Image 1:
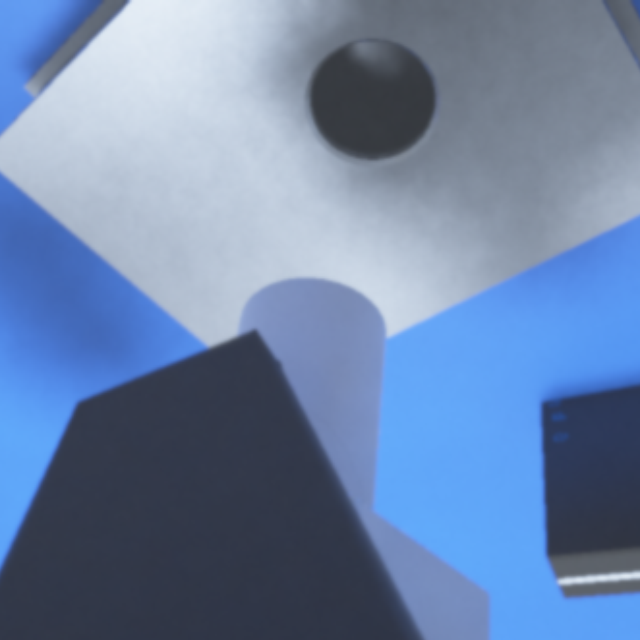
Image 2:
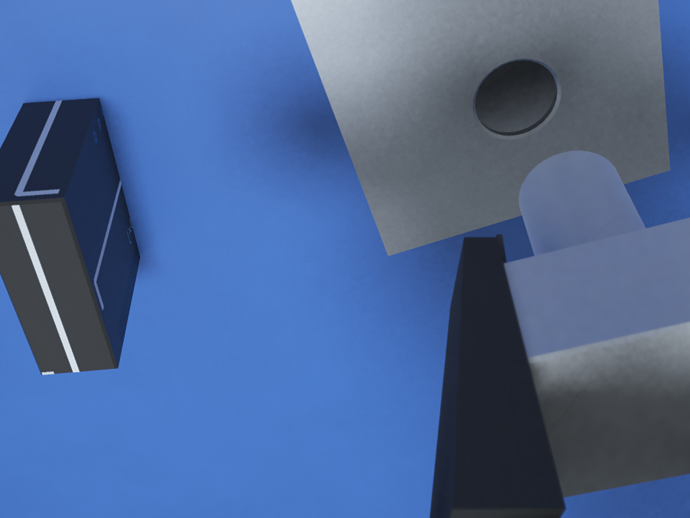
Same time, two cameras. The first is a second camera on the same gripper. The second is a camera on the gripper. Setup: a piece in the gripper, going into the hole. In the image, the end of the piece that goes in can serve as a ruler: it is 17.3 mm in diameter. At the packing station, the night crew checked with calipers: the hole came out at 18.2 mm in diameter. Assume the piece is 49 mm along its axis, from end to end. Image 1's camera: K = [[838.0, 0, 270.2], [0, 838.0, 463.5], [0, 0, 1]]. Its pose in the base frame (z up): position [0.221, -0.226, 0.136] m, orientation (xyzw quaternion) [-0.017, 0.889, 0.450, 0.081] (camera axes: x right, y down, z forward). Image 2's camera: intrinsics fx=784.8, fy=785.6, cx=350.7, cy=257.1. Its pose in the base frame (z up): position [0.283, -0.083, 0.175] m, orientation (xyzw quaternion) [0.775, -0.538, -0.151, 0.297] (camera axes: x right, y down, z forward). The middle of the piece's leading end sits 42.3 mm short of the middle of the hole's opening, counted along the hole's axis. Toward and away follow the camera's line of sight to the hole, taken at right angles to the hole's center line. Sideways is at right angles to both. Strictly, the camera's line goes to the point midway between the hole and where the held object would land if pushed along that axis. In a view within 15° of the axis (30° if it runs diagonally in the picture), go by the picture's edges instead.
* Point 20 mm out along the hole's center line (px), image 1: (357, 191)
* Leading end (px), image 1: (312, 330)
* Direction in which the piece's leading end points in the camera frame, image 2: [-0.01, -0.63, 0.78]
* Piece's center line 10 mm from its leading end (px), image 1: (303, 398)
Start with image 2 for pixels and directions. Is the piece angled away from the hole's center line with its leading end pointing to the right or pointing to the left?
Right
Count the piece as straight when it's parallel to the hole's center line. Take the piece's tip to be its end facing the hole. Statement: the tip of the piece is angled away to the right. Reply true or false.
true
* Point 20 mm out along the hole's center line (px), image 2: (542, 147)
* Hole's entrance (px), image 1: (371, 106)
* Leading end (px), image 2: (569, 193)
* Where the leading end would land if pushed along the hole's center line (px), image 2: (509, 83)
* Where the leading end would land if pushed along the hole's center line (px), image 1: (349, 128)
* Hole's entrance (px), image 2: (516, 100)
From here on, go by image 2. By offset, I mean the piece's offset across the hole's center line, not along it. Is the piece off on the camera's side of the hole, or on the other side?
the camera's side
